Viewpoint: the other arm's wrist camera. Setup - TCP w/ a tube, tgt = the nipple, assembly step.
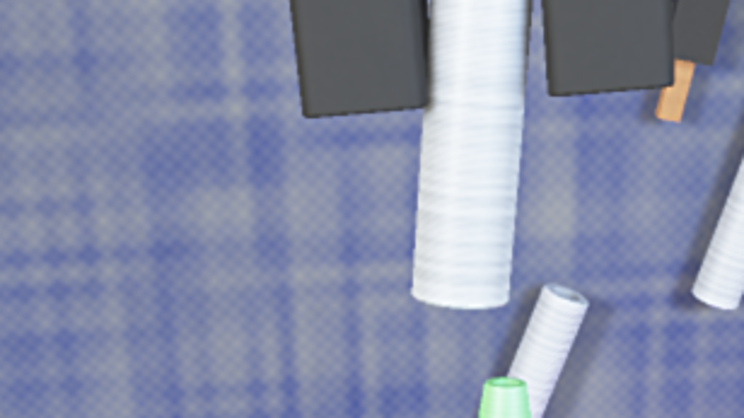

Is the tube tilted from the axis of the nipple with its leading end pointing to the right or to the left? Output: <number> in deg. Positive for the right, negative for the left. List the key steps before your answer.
Leading end at x=459, y=299
20 mm back along its center line: x=476, y=69
If it were straight, that would be at x=462, y=69
The difference has a component of 13.8 px to the right
At about 11.58 px/mm, that's 13.8 / 11.58 = 1.2 mm
Its rear end leans asin(1.2 / 20) = 3° that way, so its leading end points to the left
=> -3
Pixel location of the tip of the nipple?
x=506, y=382
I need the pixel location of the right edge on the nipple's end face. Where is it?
x=526, y=382
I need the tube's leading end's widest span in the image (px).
96 px
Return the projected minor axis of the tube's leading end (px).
18 px
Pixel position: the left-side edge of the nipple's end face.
x=485, y=382
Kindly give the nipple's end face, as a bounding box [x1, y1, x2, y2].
[485, 377, 526, 387]
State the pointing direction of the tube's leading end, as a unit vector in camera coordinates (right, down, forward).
[-0.07, 0.94, 0.35]
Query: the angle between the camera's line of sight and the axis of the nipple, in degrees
76°
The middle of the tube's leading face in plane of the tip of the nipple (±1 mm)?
No
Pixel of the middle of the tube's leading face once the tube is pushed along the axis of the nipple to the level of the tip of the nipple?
x=458, y=377
